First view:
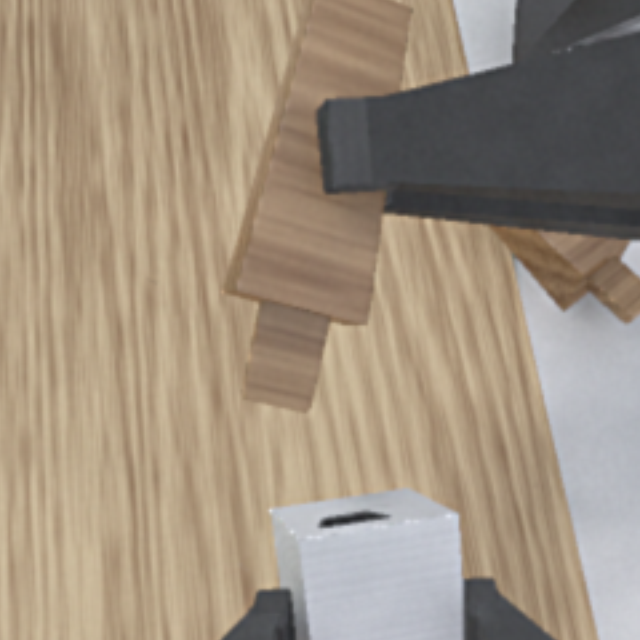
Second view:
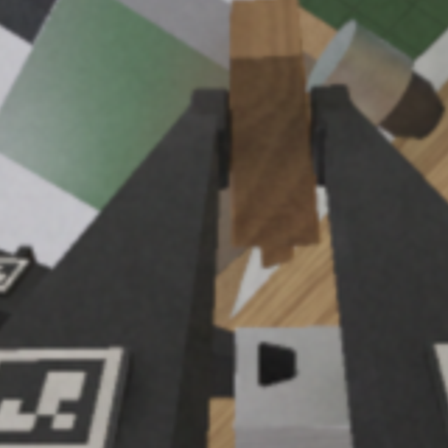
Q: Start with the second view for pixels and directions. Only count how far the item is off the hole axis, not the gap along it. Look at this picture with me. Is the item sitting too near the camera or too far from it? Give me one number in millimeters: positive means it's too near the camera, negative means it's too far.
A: -13.8 mm

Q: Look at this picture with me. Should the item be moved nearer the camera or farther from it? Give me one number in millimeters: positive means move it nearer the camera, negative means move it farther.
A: +13.8 mm

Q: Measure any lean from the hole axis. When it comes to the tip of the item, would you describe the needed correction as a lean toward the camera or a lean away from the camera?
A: Toward
